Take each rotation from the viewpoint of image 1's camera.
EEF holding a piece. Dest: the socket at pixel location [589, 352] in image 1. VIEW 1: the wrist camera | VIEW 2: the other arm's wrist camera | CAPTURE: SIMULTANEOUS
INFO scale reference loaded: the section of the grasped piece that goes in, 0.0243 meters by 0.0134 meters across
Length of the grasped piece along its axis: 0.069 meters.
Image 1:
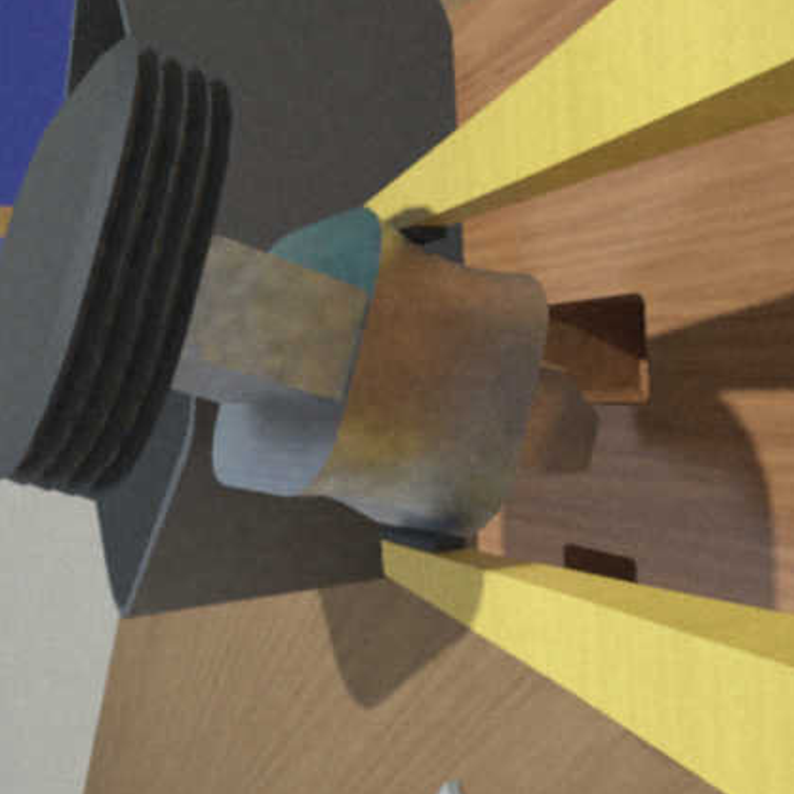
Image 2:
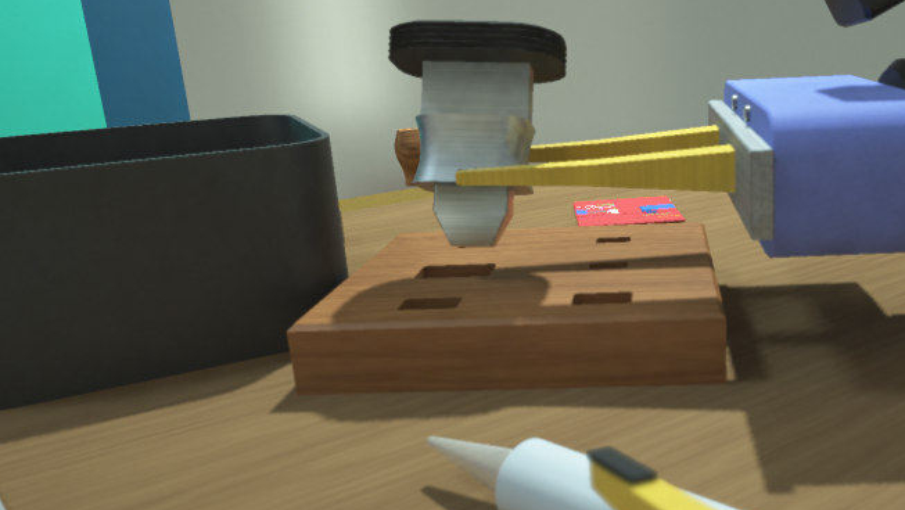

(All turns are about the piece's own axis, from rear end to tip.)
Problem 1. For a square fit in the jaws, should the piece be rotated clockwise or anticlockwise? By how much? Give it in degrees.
0.7 degrees anticlockwise
